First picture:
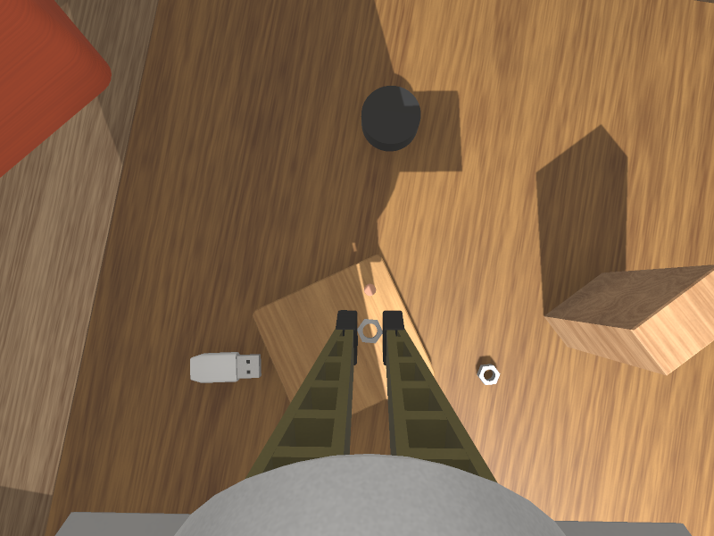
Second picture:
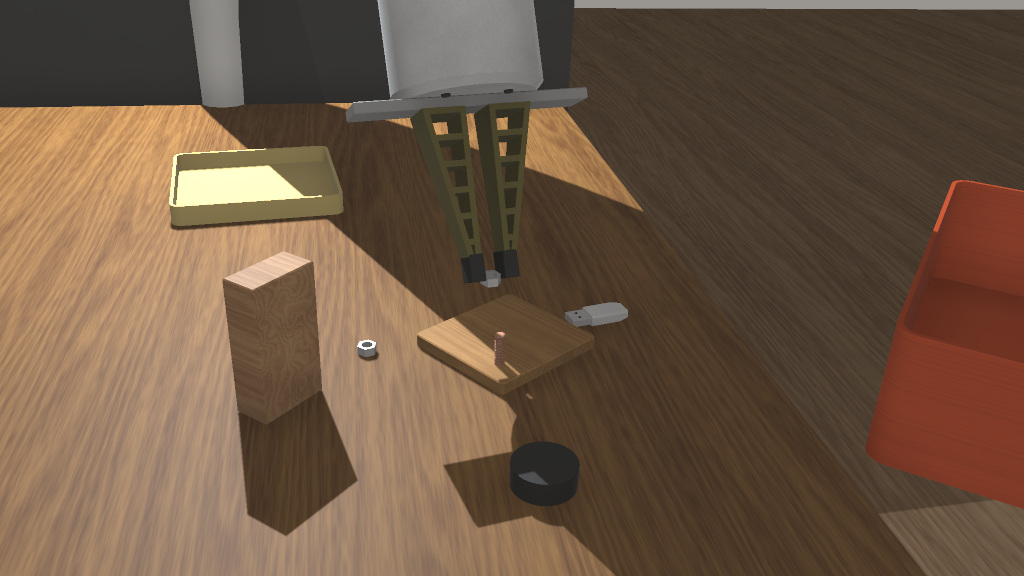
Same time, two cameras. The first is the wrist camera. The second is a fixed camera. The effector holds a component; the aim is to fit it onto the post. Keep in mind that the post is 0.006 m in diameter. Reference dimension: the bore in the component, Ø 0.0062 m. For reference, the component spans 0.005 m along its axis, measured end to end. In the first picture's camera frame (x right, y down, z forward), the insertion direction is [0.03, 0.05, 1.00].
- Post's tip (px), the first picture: (369, 289)
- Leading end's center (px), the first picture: (369, 330)
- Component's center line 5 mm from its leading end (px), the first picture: (370, 331)
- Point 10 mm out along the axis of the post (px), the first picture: (369, 289)
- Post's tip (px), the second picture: (500, 334)
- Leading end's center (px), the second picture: (490, 282)
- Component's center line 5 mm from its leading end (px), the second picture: (490, 274)
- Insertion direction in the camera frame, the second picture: [-0.04, 0.89, 0.46]
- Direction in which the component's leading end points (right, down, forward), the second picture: [-0.04, 0.86, 0.51]
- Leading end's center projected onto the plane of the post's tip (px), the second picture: (489, 319)
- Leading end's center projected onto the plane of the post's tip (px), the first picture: (369, 326)

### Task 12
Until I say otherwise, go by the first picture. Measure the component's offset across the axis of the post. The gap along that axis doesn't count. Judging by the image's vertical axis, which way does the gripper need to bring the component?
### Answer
Up

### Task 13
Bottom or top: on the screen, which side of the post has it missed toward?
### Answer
bottom
